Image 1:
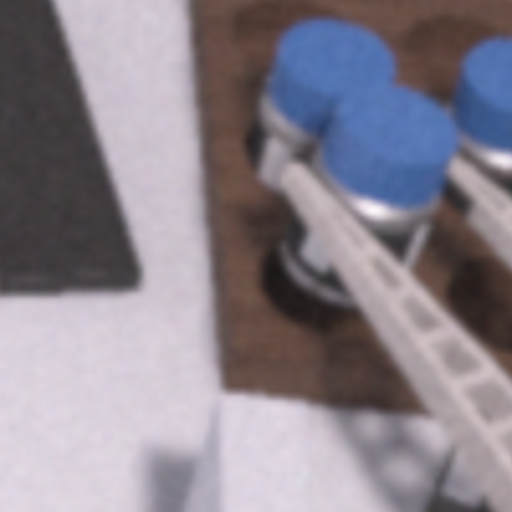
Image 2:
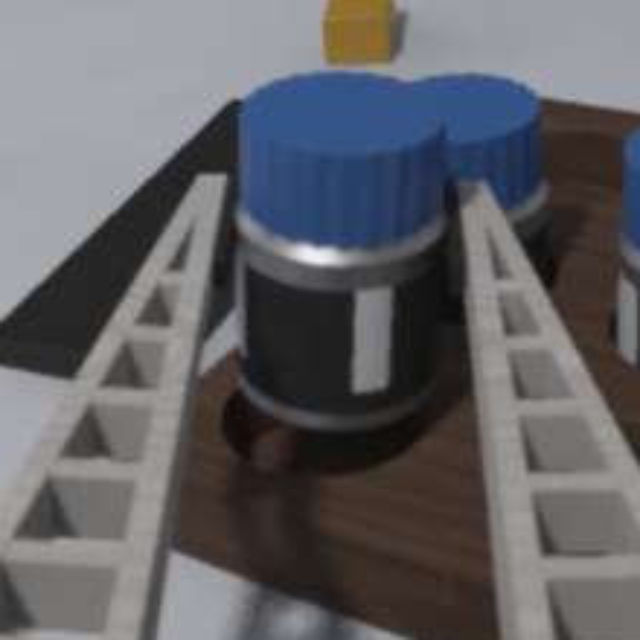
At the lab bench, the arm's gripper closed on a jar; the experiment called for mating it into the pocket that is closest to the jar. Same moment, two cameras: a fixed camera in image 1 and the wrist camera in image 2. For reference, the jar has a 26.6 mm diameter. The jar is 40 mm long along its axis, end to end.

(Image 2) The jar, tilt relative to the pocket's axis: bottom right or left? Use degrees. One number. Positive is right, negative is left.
-6

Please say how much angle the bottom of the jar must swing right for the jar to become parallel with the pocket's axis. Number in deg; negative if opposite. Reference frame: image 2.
6

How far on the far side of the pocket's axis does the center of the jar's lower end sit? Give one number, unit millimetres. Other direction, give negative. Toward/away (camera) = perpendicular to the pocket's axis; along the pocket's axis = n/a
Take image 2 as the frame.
-1

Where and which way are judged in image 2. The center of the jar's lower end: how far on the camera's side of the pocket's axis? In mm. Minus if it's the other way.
1
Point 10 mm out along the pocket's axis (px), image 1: (336, 252)
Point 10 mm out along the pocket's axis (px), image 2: (320, 351)

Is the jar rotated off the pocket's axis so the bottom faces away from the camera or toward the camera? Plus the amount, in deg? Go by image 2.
0°
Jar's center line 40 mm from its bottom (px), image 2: (343, 110)
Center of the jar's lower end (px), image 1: (340, 268)
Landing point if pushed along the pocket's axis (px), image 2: (339, 413)
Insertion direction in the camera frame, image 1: [-0.11, 0.76, 0.64]
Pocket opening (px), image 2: (327, 411)
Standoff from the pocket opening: 5 mm
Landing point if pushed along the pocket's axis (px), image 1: (335, 286)
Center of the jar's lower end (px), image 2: (336, 382)
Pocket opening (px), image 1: (326, 286)
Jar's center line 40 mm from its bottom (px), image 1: (398, 123)

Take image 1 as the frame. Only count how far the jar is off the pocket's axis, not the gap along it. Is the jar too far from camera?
Yes

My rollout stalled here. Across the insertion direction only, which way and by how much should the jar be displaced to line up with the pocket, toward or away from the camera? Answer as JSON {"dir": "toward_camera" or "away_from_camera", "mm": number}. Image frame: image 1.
{"dir": "toward_camera", "mm": 1}
